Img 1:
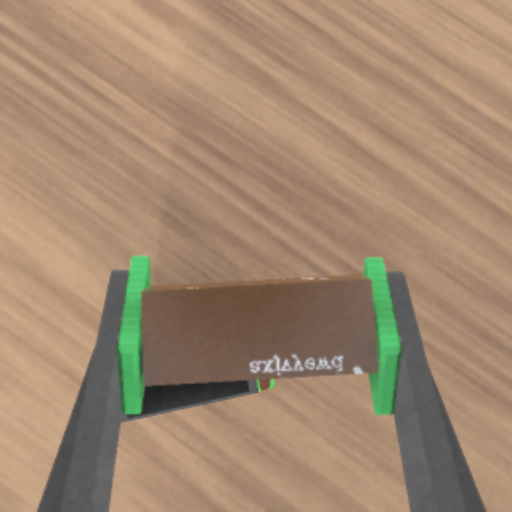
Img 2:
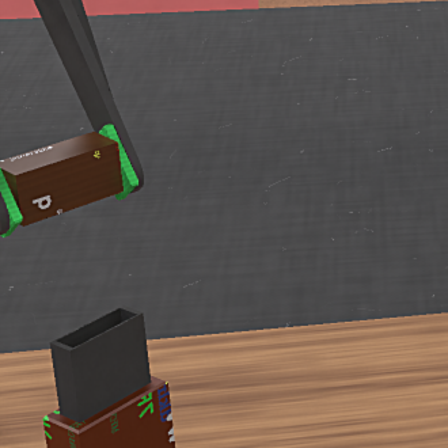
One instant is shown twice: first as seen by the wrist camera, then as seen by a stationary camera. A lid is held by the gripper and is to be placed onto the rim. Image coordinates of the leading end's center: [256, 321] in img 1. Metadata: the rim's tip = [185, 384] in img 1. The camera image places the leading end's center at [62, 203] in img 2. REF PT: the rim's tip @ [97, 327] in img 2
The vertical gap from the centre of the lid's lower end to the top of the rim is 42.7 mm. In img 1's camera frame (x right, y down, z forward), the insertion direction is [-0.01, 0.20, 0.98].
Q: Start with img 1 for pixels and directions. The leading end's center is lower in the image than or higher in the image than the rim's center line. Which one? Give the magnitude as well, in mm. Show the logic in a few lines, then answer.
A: Leading end at [256, 321], rim at [185, 384]
Gap along the axis ≈ 42.7 mm
Pushed straight on, it lands at [251, 300]
Its miss has a component of 84.4 px up in the image
Scale that way ≈ 6.11 px/mm
Offset = 84.4 / 6.11 = 13.8 mm
Answer: higher, 13.8 mm

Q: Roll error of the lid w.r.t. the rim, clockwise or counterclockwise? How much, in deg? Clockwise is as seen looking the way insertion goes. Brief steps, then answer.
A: Across its leading end, its midline runs from [152, 327] to [360, 316]
Matched to the rim, that would run from [153, 344] to [358, 299]
So it's rolled about 9° clockwise
Answer: clockwise, 9 degrees

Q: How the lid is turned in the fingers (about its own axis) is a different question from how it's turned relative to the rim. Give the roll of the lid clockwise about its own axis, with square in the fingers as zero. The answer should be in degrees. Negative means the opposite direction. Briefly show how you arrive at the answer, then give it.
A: Across its leading end, its midline runs from [152, 327] to [360, 316]
Square in the fingers, that would run from [152, 321] to [360, 322]
So it's rolled about 3° counterclockwise
Answer: -3
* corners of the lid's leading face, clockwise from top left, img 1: [150, 285], [357, 274], [363, 358], [153, 370]
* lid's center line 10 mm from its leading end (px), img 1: [258, 329]
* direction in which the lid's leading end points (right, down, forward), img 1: [-0.01, 0.20, 0.98]
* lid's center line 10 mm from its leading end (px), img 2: [57, 164]
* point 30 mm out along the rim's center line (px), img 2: [83, 220]
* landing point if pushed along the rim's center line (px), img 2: [84, 362]
